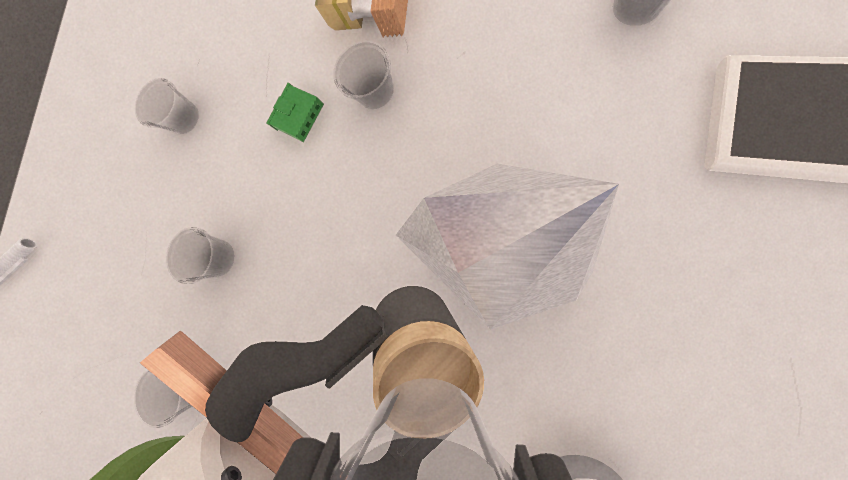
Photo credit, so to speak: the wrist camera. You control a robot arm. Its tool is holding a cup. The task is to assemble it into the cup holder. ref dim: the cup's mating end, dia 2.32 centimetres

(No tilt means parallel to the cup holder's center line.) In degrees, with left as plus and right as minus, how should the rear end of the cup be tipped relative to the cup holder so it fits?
-11°
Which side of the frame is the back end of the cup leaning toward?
Left
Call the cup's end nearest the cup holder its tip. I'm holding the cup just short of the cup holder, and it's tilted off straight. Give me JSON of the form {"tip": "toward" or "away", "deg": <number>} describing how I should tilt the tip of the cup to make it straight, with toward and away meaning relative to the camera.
{"tip": "toward", "deg": 3}
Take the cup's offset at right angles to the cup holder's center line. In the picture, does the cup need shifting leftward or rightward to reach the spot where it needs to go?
It needs shifting rightward.
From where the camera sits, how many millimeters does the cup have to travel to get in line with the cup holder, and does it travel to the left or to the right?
2.6 mm, to the right
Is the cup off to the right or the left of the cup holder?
It's off to the left.
